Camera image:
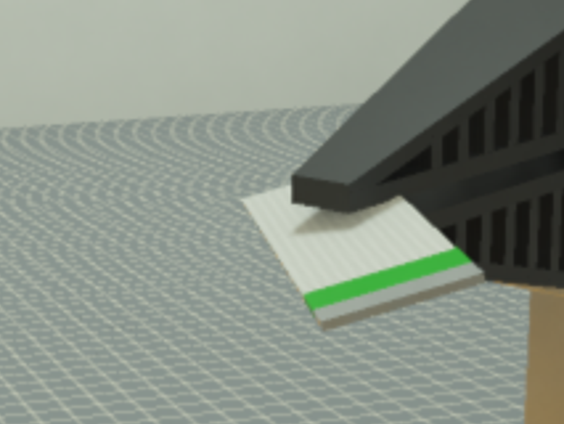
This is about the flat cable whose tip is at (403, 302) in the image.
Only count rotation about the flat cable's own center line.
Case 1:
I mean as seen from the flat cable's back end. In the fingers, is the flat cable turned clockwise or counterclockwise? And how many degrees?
Clockwise, 15 degrees
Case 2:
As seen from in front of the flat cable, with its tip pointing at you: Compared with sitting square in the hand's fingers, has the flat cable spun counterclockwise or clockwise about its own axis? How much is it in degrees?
Counterclockwise, 15 degrees
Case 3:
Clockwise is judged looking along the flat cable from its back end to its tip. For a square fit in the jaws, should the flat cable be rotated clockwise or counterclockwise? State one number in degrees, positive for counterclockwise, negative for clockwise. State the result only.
15
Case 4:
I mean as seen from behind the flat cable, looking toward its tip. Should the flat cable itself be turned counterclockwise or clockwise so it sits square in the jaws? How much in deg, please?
Counterclockwise, 15 degrees
